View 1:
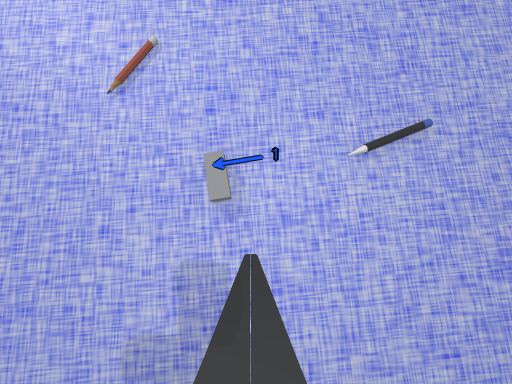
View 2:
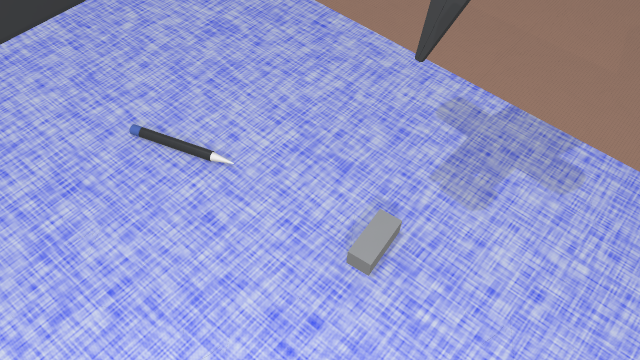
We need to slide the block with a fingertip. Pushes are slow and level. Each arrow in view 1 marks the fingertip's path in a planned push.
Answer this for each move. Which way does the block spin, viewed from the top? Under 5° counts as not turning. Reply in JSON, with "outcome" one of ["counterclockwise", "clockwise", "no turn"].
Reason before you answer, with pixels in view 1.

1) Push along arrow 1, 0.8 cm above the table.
Center of mass: [217, 176]
Path: [261, 157] to [214, 164]
Looking along the push, its line passes 1.4 cm right of the center of mass.
Pushing on the right turns it counterclockwise.
Answer: {"outcome": "counterclockwise"}
